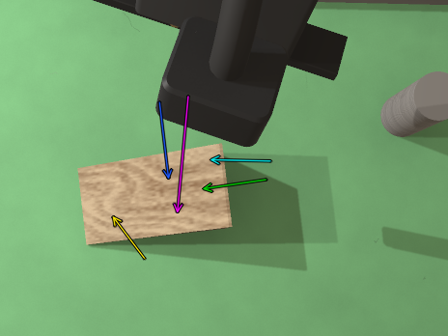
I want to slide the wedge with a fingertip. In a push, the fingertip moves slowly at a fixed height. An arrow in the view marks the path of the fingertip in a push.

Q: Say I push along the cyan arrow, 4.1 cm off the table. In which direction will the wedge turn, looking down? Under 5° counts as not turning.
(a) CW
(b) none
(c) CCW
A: c
